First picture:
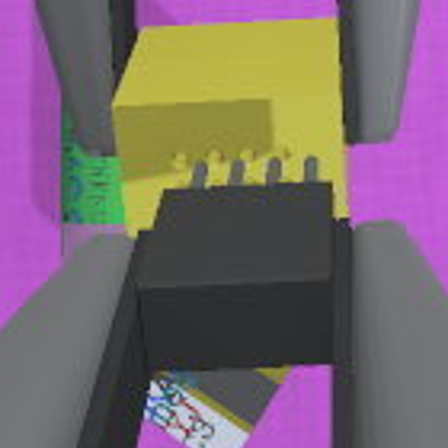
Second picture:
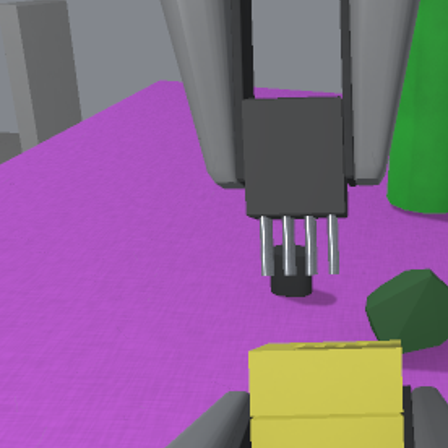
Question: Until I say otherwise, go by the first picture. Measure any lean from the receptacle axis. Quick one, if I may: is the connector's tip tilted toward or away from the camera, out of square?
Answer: Away
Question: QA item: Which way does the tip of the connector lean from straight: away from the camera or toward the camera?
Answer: The tip leans 2.1° away from the camera.
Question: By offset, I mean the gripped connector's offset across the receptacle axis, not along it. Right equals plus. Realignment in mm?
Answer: -2.7 mm
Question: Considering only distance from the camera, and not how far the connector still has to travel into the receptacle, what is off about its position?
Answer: It is too close to the camera
